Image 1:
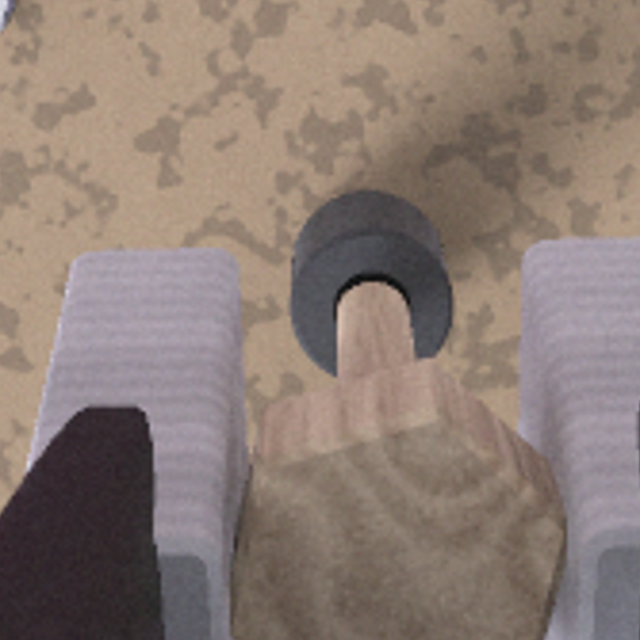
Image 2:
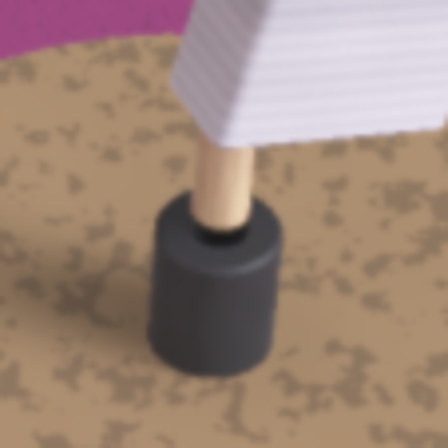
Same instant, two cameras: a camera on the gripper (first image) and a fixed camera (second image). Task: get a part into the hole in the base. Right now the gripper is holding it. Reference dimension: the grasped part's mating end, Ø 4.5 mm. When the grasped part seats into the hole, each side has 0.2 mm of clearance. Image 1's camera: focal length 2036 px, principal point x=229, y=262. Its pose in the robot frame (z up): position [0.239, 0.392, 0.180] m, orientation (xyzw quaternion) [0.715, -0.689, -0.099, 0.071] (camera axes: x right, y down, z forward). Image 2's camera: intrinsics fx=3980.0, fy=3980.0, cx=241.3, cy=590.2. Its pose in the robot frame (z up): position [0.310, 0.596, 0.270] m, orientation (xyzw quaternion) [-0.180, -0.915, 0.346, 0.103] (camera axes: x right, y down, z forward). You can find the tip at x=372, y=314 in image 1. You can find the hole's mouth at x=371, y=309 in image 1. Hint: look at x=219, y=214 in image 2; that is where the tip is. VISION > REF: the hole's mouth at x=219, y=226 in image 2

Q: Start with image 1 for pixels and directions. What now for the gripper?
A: It's lined up and straight, so guide it straight in.
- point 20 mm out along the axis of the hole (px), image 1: x=380, y=406
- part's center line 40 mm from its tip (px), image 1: x=394, y=558
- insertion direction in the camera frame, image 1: [0.04, -0.24, 0.97]
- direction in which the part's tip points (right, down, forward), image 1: [0.04, -0.24, 0.97]
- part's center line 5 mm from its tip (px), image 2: x=223, y=166
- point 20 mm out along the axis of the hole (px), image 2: x=235, y=30
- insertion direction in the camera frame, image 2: [-0.06, 0.67, 0.74]
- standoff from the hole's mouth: 1 mm
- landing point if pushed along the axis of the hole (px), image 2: x=218, y=226
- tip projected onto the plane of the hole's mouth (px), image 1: x=371, y=309
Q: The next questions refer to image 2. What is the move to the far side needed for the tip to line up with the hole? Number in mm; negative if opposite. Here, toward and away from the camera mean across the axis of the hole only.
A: 0
